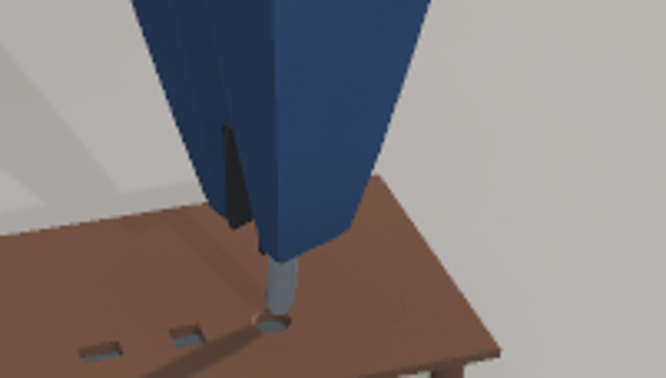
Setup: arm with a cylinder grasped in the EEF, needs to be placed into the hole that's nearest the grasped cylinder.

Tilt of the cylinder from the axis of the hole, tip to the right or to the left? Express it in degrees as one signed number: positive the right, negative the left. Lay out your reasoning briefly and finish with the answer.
Tip at (278,308)
10 mm back along its center line: (283,258)
If it were straight, that would be at (280,252)
The difference has a component of 3.5 px to the right
At about 7.05 px/mm, that's 3.5 / 7.05 = 0.5 mm
Its top leans asin(0.5 / 10) = 3° that way, so its tip points to the left
Final answer: -3

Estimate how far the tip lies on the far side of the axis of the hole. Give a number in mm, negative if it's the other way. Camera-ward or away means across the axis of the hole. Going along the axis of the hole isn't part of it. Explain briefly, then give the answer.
Tip at (278,308), hole at (271,320)
Gap along the axis ≈ 1.9 mm
Pushed straight in, it lands at (278,319)
Its miss has a component of 1.3 px further from the camera
Scale that way ≈ 4.24 px/mm
Offset = 1.3 / 4.24 = 0.3 mm
Final answer: 0.3

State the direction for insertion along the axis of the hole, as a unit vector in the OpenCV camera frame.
[-0.01, 0.88, 0.48]

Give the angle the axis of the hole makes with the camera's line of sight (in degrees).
53

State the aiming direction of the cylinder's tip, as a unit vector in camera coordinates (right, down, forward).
[-0.06, 0.80, 0.59]
